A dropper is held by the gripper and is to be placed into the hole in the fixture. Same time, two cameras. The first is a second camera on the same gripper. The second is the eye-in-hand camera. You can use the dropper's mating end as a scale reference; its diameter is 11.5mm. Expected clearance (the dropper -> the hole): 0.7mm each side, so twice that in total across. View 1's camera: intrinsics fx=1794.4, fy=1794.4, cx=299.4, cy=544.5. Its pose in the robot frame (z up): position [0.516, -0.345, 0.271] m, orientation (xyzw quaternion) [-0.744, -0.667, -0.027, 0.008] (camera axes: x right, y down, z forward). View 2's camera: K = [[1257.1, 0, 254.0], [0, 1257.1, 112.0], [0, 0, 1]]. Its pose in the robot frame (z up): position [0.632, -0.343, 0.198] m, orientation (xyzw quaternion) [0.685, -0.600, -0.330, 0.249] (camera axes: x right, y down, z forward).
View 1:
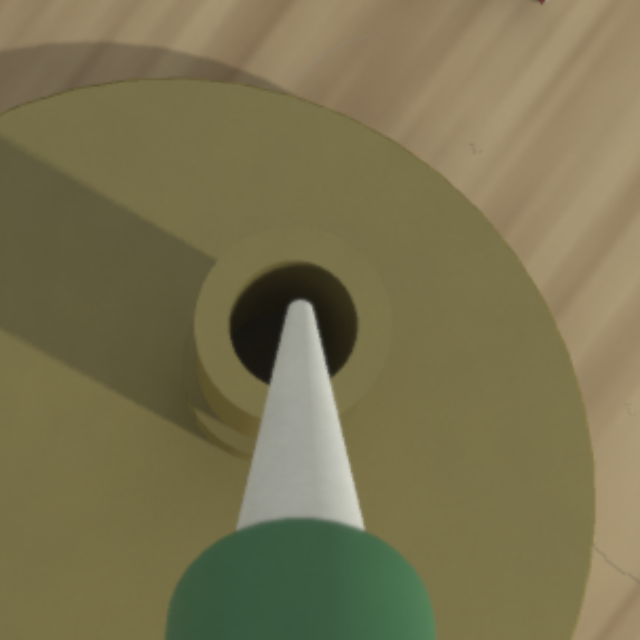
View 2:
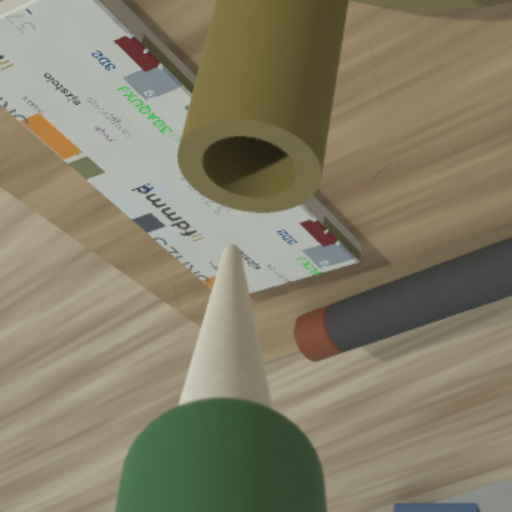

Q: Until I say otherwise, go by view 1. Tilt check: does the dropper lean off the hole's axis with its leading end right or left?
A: right
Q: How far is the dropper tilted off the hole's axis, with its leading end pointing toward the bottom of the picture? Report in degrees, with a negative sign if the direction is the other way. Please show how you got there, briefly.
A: Leading end at (300, 311)
50 mm back along its center line: (300, 627)
If it were straight, that would be at (340, 228)
The difference has a component of 394.7 px toward the bottom of the picture
At about 15.16 px/mm, that's 394.7 / 15.16 = 26.0 mm
Its tail end leans asin(26.0 / 50) = 31° that way, so its leading end points toward the top of the picture
So: -31
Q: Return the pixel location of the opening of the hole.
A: (293, 325)
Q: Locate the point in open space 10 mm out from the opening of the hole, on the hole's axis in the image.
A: (298, 314)
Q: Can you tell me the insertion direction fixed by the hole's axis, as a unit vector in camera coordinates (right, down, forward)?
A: [-0.05, -0.02, 1.00]
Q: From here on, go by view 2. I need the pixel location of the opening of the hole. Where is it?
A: (249, 167)
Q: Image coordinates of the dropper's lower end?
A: (232, 253)
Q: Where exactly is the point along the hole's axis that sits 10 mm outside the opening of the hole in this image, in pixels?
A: (236, 226)
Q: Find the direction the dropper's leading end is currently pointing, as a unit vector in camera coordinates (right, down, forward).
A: [0.00, -0.31, 0.95]
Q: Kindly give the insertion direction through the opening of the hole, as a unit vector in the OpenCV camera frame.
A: [0.15, -0.74, 0.66]
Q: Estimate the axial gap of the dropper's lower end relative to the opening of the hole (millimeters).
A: 14.4 mm
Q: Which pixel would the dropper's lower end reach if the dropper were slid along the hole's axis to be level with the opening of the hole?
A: (249, 167)
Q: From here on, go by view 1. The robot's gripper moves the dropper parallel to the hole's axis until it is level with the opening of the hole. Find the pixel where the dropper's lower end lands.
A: (292, 327)
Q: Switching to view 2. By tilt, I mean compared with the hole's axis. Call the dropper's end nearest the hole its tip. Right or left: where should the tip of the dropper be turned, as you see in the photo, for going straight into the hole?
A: right
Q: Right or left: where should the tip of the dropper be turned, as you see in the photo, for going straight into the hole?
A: right
